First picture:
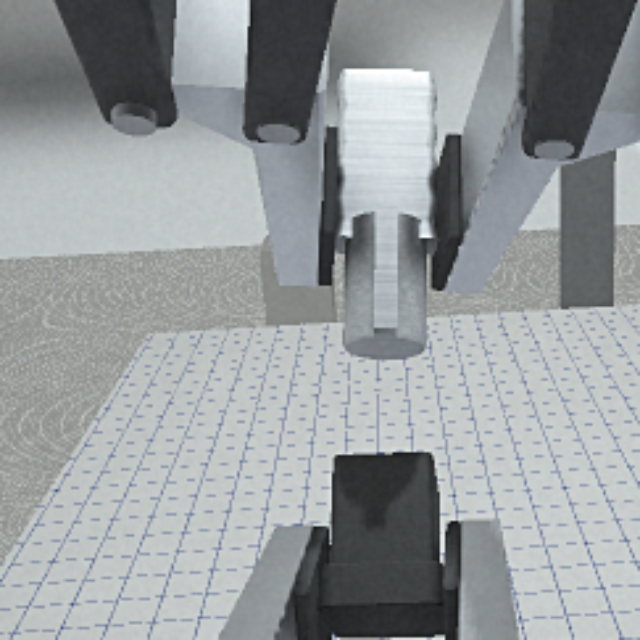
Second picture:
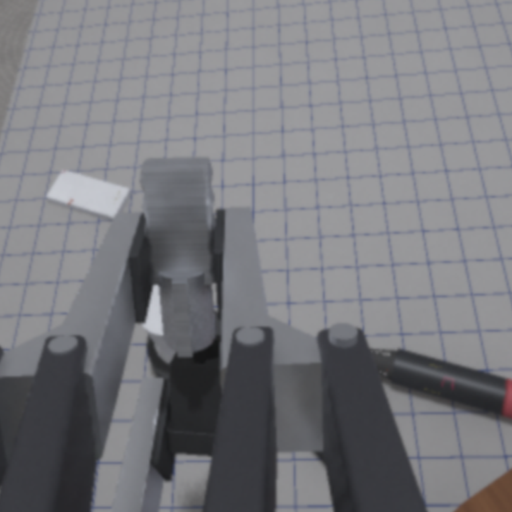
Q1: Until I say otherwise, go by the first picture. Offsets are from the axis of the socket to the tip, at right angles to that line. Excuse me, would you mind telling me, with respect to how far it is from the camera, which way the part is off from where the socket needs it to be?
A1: Too near the camera
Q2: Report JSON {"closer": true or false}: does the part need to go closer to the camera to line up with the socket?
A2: {"closer": false}
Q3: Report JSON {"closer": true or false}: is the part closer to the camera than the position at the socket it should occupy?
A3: {"closer": true}
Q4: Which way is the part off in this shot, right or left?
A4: It's off to the left.
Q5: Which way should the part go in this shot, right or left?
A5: It should go right.
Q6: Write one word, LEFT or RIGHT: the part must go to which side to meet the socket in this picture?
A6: RIGHT
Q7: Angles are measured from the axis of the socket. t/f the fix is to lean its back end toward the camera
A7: false
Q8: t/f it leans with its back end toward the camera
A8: true
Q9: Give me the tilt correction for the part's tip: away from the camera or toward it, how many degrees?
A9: Toward the camera, 11°
